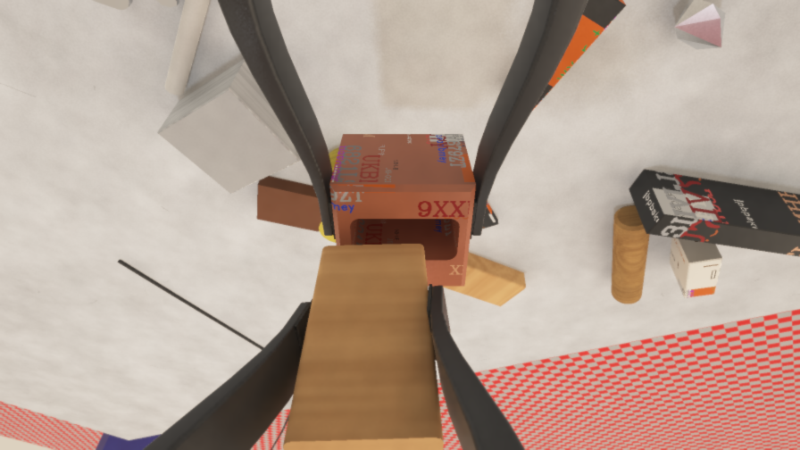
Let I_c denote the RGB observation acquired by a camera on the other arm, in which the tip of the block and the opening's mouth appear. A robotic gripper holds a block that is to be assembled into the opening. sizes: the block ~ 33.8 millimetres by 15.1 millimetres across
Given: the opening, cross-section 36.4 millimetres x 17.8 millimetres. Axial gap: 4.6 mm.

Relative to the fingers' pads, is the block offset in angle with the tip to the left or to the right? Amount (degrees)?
3° left
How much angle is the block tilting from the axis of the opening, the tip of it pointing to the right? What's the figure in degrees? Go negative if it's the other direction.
-1
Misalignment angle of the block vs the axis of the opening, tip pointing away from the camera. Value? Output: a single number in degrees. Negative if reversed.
1
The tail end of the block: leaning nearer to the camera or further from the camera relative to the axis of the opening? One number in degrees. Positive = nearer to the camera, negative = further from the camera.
1
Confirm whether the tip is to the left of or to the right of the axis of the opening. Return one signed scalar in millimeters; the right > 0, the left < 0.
-10.1
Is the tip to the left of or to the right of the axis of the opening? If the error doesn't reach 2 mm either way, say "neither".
left
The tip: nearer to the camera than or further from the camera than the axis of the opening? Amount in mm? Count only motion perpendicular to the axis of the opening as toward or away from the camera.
6.4 mm further
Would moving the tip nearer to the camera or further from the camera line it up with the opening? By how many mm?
6.4 mm nearer
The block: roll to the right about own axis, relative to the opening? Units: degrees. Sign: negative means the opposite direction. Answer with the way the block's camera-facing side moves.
-1
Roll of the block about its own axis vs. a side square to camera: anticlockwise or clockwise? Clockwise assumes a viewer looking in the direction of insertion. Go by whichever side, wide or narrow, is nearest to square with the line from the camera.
anticlockwise
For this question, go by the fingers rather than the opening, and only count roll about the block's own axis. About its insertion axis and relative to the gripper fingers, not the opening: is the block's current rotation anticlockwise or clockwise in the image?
clockwise
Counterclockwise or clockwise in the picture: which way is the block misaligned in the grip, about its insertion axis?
clockwise
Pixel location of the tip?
[374, 262]
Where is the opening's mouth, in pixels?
[404, 240]
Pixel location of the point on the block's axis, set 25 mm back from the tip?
[371, 317]
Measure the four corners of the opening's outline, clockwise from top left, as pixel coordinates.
[349, 218], [460, 218], [456, 260], [352, 260]
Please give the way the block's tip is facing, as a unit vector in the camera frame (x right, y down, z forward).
[-0.02, -0.57, 0.82]
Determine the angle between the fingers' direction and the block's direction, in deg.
21
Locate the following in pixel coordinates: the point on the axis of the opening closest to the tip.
[404, 248]
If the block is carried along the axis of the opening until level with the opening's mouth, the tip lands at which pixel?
[374, 253]
